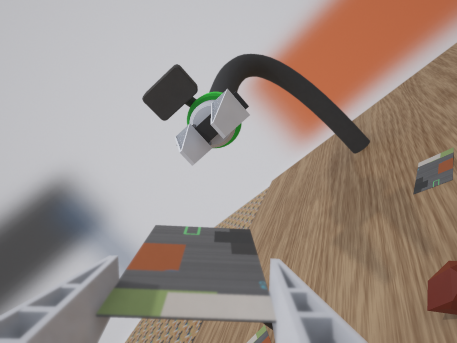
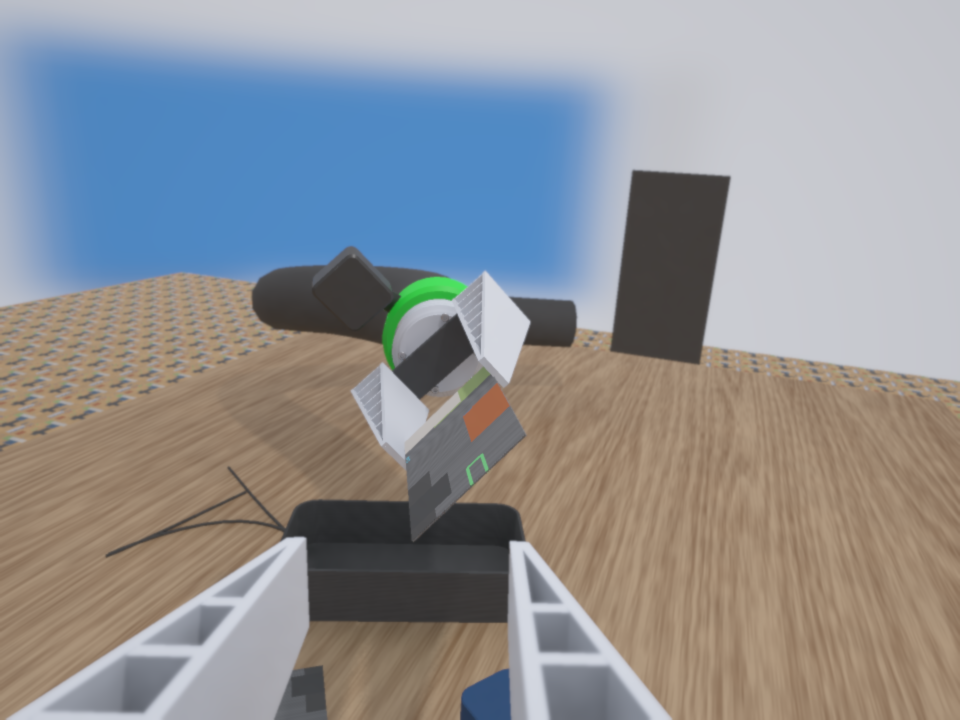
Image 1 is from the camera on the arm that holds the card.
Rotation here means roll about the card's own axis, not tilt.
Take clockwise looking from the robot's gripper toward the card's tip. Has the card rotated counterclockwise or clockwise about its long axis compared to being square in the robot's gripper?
clockwise

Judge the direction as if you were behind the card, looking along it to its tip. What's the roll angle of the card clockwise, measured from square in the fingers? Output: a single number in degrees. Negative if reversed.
2

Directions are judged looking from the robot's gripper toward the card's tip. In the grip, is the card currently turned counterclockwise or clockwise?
clockwise
